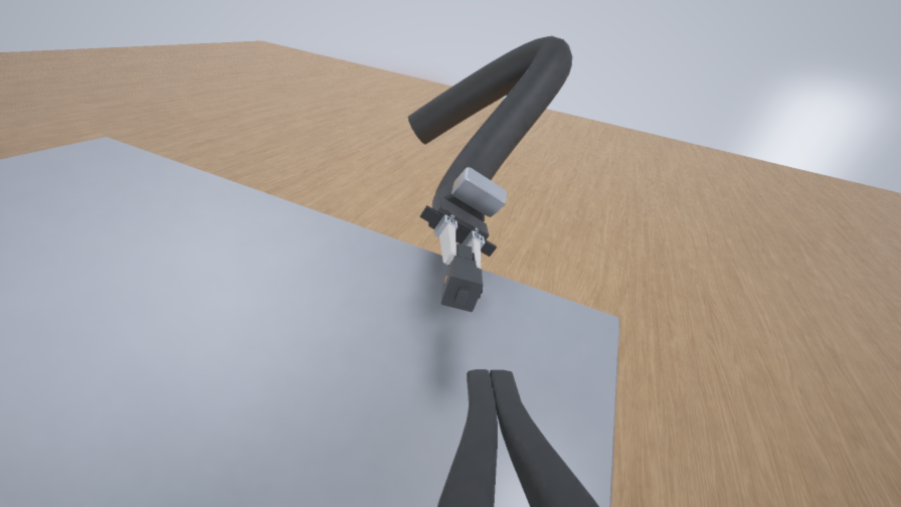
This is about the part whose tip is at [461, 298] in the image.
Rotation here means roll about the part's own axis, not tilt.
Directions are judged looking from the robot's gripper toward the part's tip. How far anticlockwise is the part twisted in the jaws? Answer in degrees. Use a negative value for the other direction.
-16
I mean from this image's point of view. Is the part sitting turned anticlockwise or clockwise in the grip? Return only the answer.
Anticlockwise
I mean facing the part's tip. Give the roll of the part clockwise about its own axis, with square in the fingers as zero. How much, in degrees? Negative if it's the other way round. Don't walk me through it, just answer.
-16
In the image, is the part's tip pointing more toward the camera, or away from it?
Toward
